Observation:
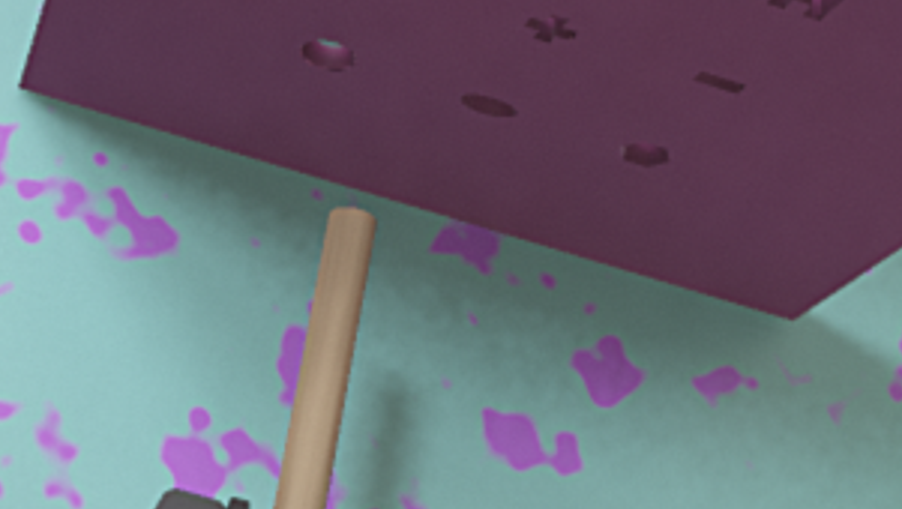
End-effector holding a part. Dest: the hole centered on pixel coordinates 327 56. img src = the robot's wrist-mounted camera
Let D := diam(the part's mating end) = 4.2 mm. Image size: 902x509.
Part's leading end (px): (353, 218)
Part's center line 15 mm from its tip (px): (323, 379)
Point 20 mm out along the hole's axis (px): (284, 255)
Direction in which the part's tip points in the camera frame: [0.18, -0.87, 0.46]
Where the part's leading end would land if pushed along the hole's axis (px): (381, 76)
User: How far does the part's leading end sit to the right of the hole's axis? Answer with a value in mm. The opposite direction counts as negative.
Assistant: 5
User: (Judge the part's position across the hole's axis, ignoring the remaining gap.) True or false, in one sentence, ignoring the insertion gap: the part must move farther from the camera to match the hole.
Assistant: False, it must not move farther from the camera.
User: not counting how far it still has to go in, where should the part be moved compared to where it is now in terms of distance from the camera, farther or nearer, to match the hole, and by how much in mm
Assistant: nearer, 2 mm
